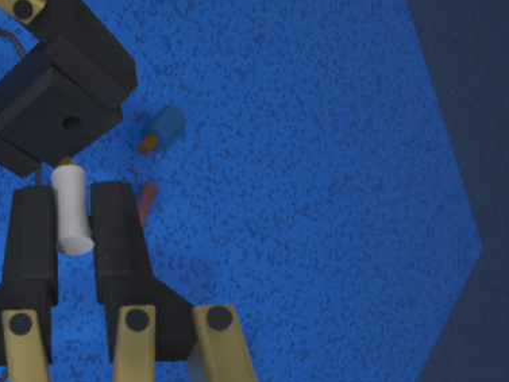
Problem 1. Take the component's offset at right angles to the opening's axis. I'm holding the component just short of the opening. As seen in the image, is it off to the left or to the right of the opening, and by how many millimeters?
To the left, 2.2 mm

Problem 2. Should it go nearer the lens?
Yes
